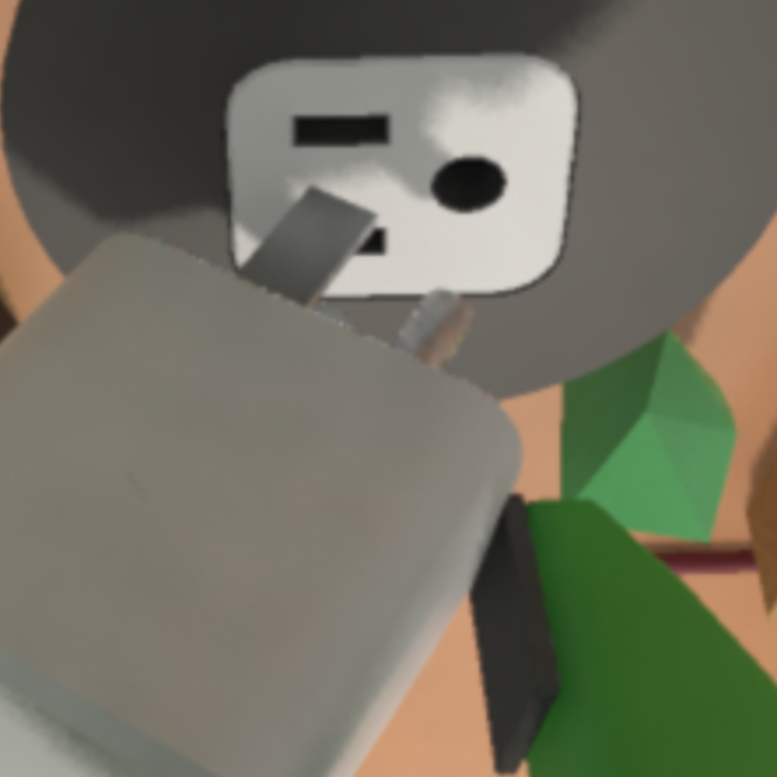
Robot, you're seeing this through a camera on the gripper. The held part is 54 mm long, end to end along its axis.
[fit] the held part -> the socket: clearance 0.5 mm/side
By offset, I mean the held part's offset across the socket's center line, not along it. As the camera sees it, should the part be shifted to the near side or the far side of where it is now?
the near side
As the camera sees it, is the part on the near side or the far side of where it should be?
the far side
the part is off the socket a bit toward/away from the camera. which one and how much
away, 5.0 mm
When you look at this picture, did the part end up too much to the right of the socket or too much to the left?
left
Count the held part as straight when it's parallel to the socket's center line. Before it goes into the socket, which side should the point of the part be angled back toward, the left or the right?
It should be angled back toward the left.
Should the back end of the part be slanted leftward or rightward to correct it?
It should be slanted rightward.
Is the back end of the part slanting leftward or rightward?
It slants leftward.
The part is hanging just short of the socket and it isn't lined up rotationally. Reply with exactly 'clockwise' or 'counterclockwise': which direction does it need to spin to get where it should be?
counterclockwise
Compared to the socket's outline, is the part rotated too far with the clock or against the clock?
with
